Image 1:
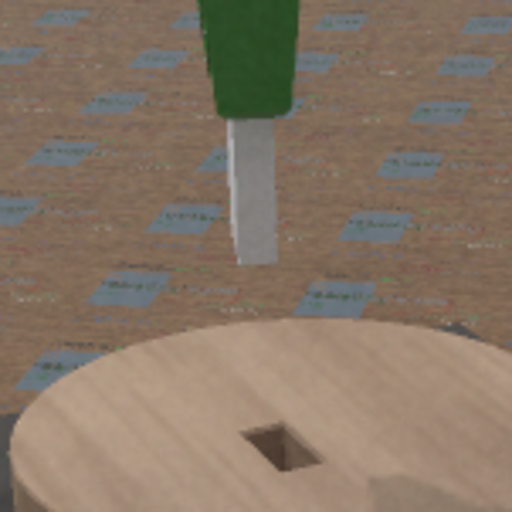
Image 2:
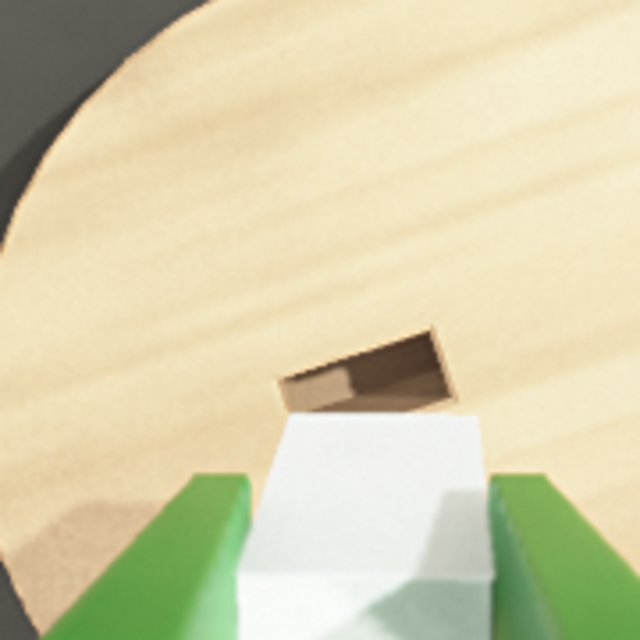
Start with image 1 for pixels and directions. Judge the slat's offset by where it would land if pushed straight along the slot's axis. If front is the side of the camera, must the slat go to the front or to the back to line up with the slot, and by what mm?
To the front, 1.5 mm.
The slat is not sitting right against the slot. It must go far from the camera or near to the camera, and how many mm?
Near to the camera, by 1.5 mm.
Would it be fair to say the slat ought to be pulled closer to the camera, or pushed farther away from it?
pulled
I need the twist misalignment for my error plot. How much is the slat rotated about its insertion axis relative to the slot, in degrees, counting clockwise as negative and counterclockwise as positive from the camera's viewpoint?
-18°
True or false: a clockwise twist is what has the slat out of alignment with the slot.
True
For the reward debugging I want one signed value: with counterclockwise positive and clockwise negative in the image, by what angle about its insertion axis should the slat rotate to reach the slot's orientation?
18°
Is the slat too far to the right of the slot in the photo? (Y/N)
N
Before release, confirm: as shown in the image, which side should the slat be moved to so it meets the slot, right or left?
Right
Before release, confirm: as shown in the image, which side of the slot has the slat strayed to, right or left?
Left
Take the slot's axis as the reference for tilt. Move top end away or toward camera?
away
